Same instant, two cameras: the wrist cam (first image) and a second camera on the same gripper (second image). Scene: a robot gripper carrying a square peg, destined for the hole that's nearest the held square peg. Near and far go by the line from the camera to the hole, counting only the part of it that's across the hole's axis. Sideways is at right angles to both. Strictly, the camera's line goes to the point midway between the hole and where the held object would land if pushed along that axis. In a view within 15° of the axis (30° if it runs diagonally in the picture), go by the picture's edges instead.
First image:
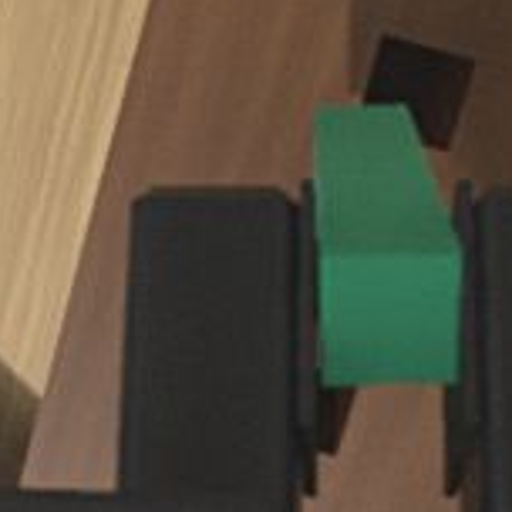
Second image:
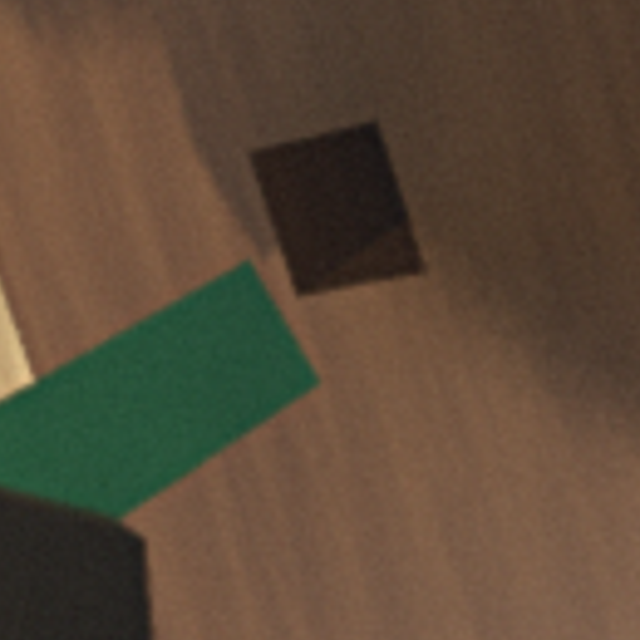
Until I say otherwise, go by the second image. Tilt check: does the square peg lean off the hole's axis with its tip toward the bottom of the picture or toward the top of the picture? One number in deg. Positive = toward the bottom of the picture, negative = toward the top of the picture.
2.0
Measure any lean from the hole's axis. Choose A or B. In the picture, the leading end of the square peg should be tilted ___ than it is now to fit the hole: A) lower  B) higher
B
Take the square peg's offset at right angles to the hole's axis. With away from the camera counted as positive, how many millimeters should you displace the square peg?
-6 mm
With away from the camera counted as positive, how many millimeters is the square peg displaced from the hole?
6 mm
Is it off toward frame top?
No
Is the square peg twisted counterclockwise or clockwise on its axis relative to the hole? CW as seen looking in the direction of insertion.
counterclockwise
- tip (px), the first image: (360, 149)
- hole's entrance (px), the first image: (415, 93)
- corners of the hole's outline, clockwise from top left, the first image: (381, 33), (477, 60), (448, 153), (353, 126)
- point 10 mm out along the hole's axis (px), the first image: (420, 113)
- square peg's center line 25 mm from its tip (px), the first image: (370, 207)
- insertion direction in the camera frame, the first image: [0.00, -0.10, 1.00]
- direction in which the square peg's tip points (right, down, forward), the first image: [-0.02, -0.06, 1.00]
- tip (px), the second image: (237, 348)
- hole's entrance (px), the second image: (336, 211)
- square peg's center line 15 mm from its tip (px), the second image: (103, 431)
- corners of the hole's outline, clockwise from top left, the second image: (246, 151), (377, 119), (427, 272), (296, 298)
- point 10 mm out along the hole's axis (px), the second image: (258, 263)
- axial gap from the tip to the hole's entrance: 9 mm
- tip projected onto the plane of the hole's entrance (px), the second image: (304, 300)
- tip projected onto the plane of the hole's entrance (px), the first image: (358, 130)
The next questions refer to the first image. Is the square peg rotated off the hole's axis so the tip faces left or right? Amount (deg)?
1.1° left
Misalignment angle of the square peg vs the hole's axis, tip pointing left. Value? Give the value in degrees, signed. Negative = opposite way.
1.1
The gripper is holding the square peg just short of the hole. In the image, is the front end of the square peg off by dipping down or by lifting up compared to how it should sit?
down
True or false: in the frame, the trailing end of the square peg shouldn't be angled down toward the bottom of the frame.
False
